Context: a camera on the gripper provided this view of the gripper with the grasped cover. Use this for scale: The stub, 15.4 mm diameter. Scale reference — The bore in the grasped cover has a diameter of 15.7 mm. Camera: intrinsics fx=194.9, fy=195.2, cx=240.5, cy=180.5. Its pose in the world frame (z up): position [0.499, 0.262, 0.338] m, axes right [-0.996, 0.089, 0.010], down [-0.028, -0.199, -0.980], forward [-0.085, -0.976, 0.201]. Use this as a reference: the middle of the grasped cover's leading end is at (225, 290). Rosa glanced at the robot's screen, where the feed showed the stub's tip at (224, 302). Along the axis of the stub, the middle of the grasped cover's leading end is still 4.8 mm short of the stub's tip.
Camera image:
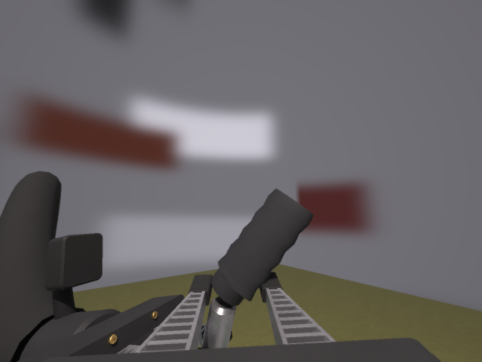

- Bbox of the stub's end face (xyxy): [214, 295, 233, 309]
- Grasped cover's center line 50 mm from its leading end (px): (275, 224)
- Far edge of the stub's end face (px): (225, 296)
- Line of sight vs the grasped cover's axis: 64°
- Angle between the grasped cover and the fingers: 90°
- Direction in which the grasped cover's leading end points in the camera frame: [-0.61, 0.80, 0.00]
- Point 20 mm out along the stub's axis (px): (231, 269)
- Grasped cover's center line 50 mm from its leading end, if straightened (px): (242, 209)
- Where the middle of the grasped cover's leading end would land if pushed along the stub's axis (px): (224, 297)
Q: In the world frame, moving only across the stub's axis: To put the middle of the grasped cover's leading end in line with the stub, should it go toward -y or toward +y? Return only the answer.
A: +y
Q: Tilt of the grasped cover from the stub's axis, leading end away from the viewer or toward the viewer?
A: Toward
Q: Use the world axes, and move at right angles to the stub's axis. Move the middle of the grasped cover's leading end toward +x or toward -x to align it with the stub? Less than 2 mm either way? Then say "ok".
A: ok
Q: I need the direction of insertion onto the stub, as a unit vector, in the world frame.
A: [0.18, -0.25, -0.95]
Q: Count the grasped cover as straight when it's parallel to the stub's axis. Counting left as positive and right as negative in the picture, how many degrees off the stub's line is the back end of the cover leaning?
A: -25°
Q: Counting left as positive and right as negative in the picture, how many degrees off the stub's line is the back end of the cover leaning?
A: -25°
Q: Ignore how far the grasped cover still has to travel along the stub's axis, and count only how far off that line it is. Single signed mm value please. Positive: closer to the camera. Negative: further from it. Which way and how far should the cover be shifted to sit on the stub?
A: 4.2
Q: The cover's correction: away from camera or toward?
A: Toward the camera.
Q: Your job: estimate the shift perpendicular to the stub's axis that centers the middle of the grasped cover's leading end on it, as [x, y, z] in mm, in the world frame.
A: [0.0, 4.1, -1.0]
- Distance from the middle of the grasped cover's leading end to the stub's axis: 4.2 mm
